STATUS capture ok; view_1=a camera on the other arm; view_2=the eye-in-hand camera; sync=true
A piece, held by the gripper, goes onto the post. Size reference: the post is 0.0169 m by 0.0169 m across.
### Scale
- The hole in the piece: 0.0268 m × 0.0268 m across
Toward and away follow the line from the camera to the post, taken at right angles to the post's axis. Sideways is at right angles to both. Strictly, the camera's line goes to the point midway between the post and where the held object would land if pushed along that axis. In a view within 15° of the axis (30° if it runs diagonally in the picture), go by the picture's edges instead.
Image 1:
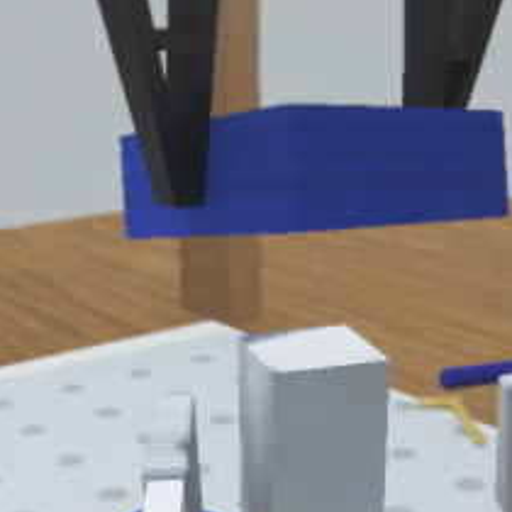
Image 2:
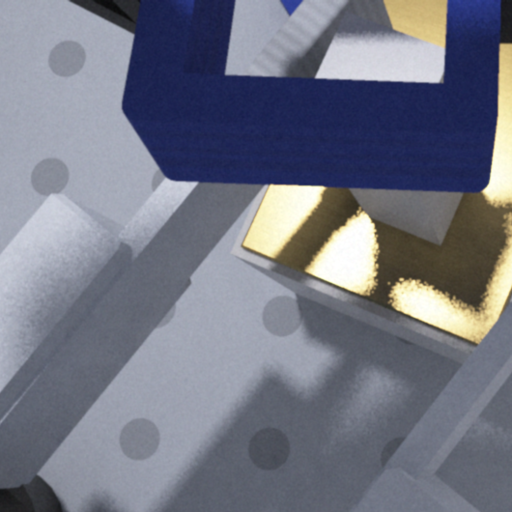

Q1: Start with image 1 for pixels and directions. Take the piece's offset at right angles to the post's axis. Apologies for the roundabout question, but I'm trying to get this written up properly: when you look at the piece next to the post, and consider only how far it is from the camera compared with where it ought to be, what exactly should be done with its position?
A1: Move it farther from the camera
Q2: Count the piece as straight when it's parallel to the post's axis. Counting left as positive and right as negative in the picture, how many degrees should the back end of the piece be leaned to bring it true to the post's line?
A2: -4°
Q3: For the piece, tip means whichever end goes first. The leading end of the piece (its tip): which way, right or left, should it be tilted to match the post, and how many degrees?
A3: Left, 4°
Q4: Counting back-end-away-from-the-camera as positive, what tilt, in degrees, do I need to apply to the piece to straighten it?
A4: -11 degrees
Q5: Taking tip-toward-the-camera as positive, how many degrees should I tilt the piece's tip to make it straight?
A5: -11 degrees
